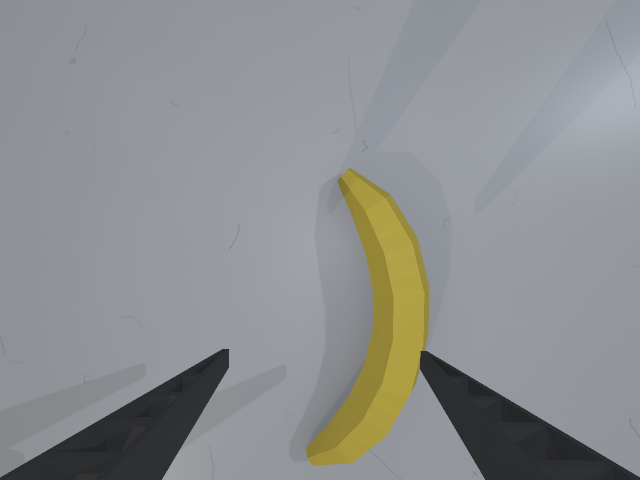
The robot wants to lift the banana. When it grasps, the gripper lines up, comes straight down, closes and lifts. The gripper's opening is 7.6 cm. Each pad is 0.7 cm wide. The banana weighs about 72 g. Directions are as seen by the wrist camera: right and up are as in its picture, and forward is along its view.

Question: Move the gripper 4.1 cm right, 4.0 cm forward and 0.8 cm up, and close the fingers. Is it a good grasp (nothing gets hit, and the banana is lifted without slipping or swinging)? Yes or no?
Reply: Yes

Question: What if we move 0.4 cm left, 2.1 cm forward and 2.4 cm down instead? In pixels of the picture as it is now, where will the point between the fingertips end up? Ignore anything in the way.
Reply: (315, 390)
